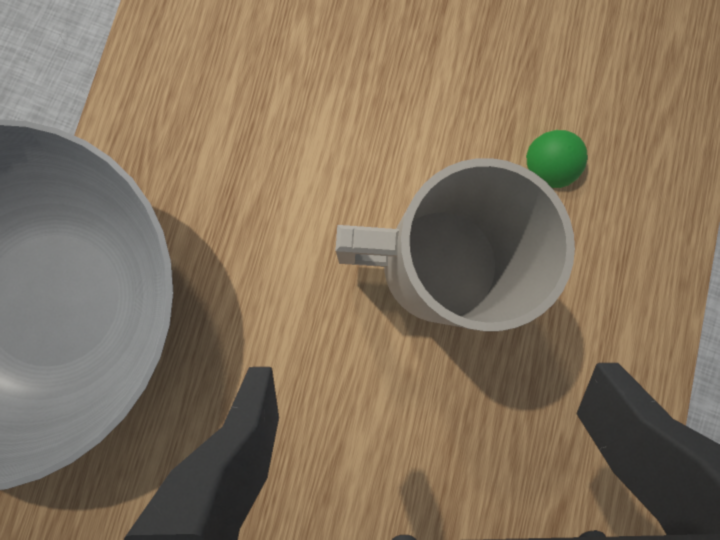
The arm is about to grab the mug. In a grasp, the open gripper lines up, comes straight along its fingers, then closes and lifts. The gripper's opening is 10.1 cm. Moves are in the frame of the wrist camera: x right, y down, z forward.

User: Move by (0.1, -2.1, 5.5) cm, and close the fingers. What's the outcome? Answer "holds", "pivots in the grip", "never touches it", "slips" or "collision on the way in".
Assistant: collision on the way in

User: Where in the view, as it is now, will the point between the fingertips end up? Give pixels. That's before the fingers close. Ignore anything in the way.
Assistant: (413, 310)

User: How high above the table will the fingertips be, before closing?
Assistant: 6.3 cm

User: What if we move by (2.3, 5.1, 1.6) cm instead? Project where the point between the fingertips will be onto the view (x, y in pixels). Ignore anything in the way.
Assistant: (488, 517)

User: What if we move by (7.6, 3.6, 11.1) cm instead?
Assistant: (523, 393)

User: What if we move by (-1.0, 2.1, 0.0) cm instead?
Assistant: (401, 456)

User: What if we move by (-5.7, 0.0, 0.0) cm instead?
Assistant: (255, 392)

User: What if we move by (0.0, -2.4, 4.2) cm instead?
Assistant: (414, 306)

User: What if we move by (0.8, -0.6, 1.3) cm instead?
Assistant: (447, 365)

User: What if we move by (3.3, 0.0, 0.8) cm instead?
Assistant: (522, 385)

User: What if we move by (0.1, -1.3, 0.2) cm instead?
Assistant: (435, 350)
